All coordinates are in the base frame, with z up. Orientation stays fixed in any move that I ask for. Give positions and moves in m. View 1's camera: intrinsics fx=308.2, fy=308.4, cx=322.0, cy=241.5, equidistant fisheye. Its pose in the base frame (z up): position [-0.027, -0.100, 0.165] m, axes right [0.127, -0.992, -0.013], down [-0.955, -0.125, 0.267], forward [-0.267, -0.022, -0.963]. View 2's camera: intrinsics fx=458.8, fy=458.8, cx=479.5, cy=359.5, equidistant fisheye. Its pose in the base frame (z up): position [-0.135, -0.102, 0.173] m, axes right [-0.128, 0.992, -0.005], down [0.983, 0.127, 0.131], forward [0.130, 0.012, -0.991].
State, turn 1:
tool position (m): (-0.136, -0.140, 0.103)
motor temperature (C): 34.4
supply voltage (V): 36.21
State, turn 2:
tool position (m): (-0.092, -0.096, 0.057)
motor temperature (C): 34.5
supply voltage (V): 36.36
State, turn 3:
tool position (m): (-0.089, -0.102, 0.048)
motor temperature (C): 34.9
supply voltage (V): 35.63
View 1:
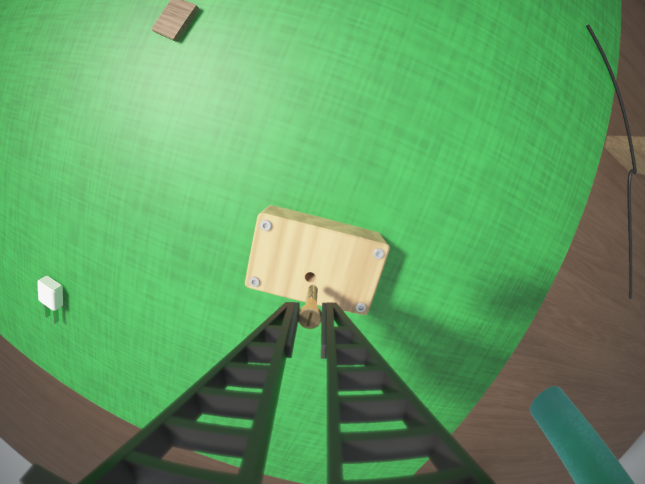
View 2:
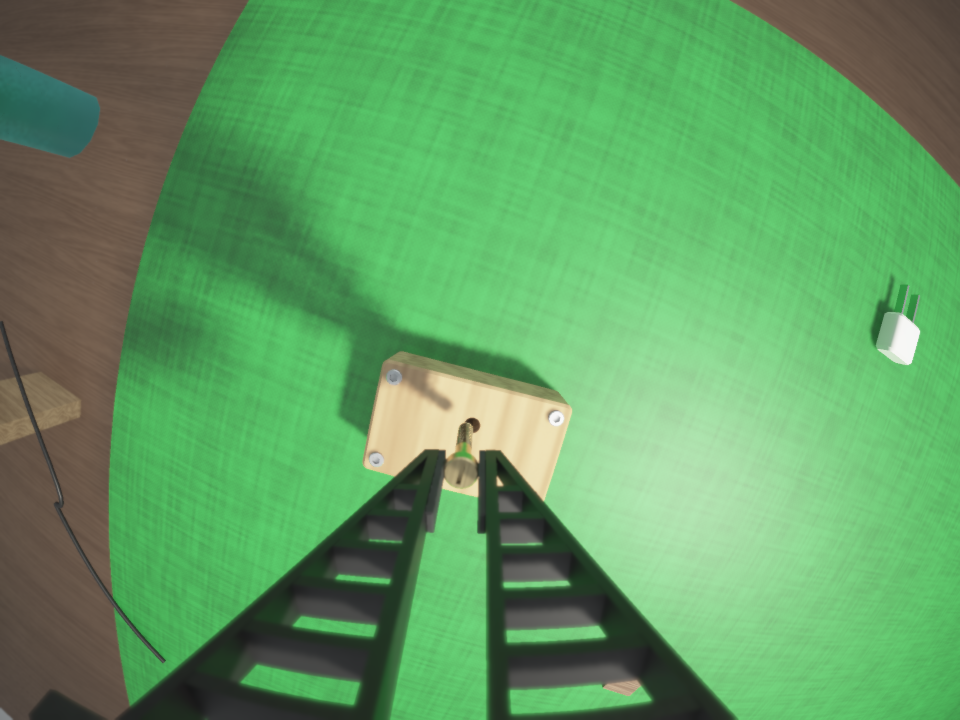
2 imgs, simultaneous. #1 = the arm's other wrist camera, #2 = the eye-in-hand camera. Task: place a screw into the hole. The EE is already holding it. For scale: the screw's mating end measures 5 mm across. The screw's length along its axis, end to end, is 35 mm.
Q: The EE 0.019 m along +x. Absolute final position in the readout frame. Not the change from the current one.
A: (-0.070, -0.102, 0.048)
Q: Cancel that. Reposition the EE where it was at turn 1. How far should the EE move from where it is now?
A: (-0.047, -0.038, 0.055)
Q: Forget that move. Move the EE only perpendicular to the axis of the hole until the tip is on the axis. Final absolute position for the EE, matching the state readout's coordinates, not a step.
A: (-0.087, -0.100, 0.048)
